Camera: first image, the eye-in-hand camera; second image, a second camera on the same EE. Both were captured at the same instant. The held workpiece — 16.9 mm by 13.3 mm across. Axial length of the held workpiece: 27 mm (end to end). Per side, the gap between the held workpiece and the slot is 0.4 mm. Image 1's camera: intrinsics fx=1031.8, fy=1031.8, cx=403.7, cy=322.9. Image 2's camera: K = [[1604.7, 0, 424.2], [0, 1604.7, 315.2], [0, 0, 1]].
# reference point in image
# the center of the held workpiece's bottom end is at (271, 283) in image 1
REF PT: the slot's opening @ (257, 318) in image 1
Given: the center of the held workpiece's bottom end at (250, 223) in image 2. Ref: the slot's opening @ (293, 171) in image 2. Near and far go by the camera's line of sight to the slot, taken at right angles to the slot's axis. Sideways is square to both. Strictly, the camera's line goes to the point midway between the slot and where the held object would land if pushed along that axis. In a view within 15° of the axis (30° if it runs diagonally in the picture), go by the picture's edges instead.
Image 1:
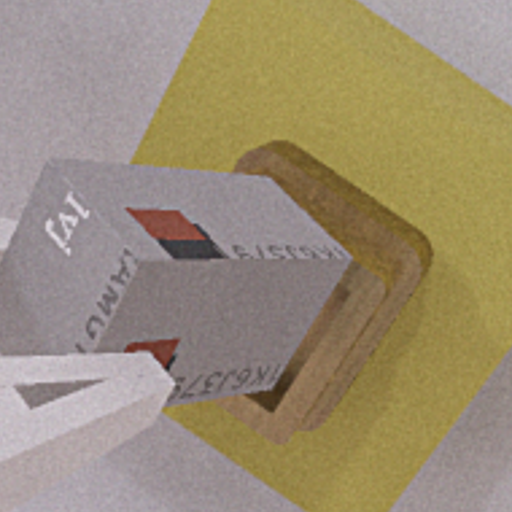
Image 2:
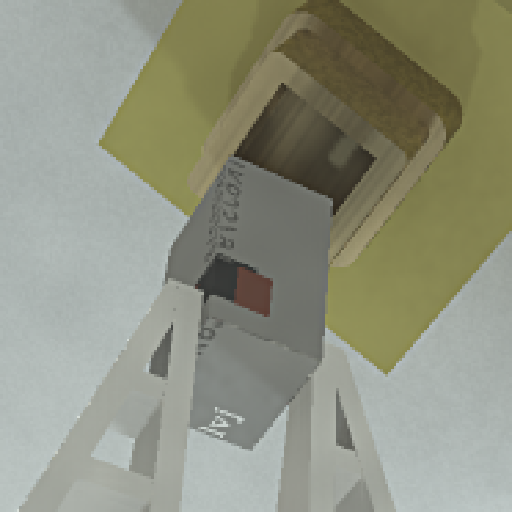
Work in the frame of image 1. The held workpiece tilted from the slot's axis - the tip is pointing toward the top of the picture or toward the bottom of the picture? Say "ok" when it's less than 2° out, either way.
down
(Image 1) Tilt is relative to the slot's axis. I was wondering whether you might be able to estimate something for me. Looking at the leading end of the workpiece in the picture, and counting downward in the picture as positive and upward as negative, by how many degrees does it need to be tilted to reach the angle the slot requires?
-13°
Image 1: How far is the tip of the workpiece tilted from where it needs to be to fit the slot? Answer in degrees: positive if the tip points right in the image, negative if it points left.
+20°
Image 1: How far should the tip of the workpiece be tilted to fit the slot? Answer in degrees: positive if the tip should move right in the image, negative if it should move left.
-20°
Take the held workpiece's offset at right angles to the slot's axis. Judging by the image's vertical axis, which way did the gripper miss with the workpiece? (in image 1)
Up
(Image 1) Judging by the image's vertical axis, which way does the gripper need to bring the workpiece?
Down
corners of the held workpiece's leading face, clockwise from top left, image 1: (269, 176), (354, 257), (272, 388), (197, 306)
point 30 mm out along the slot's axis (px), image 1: (121, 434)
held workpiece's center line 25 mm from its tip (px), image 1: (68, 291)
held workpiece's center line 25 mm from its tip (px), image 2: (232, 375)
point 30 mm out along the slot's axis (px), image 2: (174, 289)
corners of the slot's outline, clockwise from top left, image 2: (281, 82), (376, 158), (304, 255), (214, 183)
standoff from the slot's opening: 5 mm
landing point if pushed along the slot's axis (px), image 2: (266, 207)
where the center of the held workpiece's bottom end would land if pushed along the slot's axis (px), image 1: (286, 270)
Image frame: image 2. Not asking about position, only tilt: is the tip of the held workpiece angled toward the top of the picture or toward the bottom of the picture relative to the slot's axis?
up
